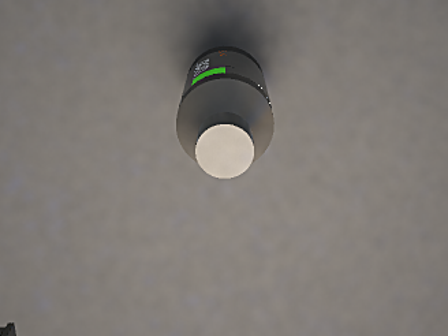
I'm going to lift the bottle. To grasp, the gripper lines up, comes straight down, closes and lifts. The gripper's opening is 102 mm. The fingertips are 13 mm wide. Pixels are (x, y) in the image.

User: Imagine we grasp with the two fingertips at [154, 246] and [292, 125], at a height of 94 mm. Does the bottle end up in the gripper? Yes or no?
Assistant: No
